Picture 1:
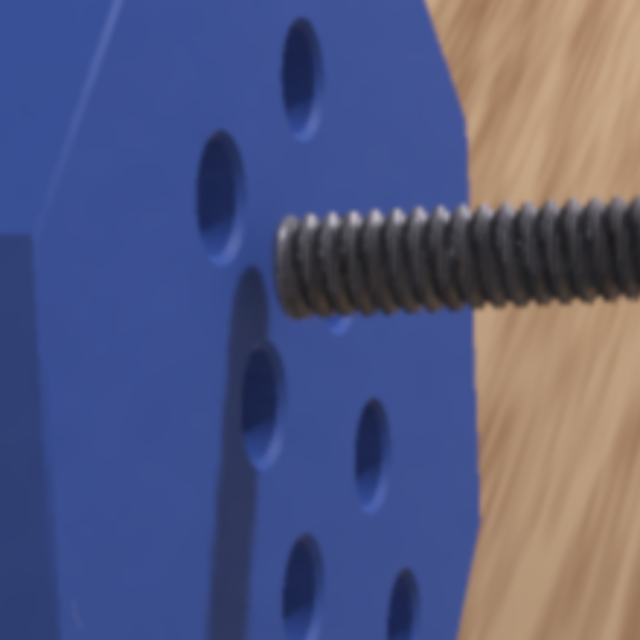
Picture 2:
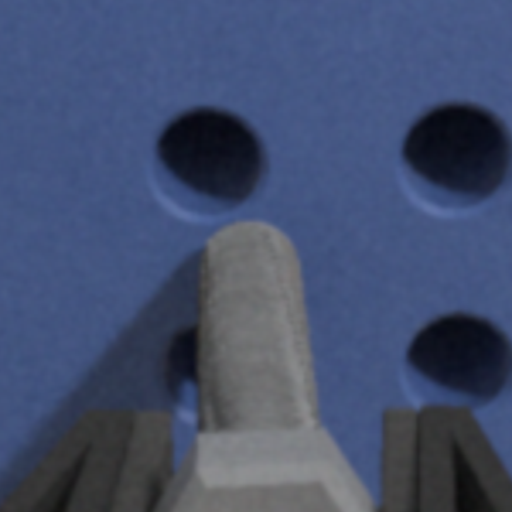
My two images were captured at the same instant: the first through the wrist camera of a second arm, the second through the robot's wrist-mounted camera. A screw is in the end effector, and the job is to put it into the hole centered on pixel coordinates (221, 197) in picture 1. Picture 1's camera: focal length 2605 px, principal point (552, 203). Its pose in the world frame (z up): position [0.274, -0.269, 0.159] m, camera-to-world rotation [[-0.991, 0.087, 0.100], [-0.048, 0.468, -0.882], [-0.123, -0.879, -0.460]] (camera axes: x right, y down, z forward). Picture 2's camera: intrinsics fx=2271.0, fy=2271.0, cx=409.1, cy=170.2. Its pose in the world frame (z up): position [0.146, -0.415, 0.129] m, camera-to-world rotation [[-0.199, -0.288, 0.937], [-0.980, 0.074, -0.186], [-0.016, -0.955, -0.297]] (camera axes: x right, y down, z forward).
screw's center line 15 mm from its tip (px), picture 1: (484, 257)
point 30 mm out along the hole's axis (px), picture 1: (629, 195)
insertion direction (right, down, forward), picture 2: [-0.03, -0.30, 0.95]
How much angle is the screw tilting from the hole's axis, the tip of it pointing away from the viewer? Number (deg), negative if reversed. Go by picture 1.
-2.1
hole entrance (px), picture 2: (206, 165)
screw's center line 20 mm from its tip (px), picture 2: (254, 354)
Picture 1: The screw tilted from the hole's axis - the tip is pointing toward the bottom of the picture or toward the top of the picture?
down
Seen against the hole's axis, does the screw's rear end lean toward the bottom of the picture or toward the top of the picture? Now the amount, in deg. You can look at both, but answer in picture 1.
up, 3.1°
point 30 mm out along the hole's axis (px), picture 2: (181, 299)
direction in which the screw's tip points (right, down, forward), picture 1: [-0.98, 0.06, 0.21]
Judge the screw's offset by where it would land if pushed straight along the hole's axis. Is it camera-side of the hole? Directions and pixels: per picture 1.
No.
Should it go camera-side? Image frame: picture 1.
Yes.
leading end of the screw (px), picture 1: (287, 268)
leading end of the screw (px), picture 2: (249, 267)
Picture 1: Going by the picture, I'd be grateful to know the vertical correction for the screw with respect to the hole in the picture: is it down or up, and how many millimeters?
Up, 5 mm
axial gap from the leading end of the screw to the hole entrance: 3 mm
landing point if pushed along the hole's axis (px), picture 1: (254, 268)
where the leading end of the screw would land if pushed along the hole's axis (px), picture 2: (250, 256)
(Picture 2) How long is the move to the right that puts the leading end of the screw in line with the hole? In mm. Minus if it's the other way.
-4
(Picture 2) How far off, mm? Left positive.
-4 mm
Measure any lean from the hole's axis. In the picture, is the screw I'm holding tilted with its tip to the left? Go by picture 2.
Yes
